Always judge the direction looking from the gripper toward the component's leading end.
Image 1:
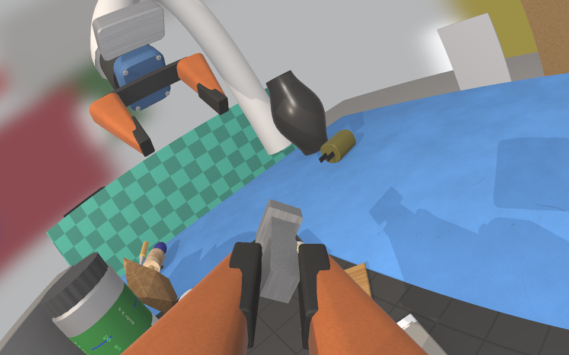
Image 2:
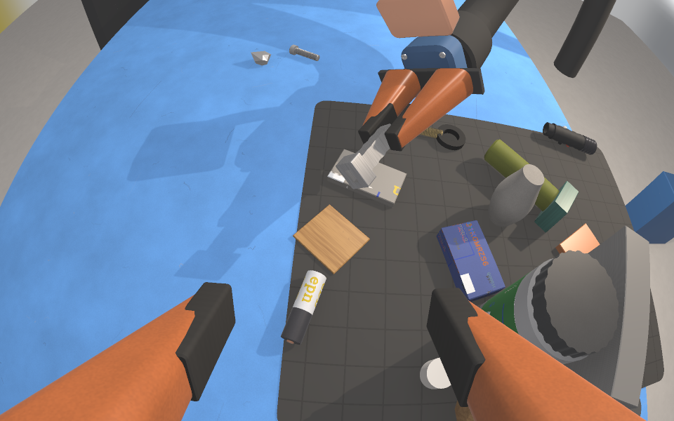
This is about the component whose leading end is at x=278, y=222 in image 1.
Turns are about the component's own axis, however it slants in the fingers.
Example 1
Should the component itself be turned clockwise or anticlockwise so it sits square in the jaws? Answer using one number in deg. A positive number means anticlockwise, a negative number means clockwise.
19
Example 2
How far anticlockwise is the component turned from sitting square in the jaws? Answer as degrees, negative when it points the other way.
-19
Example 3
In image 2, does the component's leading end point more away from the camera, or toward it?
toward
